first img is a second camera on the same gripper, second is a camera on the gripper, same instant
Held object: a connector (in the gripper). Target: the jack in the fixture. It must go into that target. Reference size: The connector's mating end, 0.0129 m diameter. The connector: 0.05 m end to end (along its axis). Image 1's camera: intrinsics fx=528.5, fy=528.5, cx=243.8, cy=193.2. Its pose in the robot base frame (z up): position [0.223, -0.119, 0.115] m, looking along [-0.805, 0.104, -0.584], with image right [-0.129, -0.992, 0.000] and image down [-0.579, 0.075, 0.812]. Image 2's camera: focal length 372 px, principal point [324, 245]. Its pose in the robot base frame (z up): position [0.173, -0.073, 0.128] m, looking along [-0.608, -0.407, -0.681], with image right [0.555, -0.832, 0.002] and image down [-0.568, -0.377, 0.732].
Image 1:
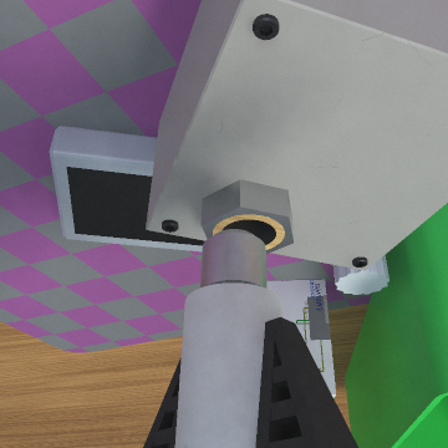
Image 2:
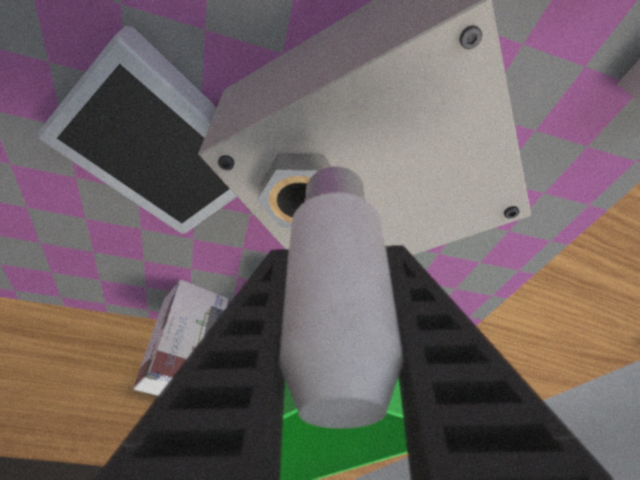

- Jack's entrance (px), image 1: [248, 234]
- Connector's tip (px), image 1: [234, 240]
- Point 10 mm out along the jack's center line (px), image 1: [248, 271]
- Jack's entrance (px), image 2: [300, 201]
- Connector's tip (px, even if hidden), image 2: [334, 185]
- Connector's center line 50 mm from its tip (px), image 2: [342, 412]
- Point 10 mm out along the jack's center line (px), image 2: [299, 226]
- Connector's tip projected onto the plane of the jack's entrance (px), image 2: [333, 155]
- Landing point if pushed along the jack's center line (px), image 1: [234, 193]

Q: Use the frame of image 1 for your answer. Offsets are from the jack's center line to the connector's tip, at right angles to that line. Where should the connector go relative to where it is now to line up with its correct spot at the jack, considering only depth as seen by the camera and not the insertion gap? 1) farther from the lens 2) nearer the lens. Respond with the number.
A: 1

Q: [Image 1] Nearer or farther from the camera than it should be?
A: nearer

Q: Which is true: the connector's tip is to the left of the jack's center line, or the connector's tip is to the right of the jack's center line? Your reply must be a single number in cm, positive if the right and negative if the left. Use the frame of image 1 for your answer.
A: -0.3

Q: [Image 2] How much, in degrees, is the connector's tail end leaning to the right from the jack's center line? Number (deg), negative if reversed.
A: 0.0

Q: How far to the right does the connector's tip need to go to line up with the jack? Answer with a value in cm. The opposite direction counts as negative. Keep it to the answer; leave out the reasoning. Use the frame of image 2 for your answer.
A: -0.8

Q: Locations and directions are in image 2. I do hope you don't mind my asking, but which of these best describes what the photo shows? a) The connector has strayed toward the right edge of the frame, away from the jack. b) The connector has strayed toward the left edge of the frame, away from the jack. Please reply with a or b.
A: a
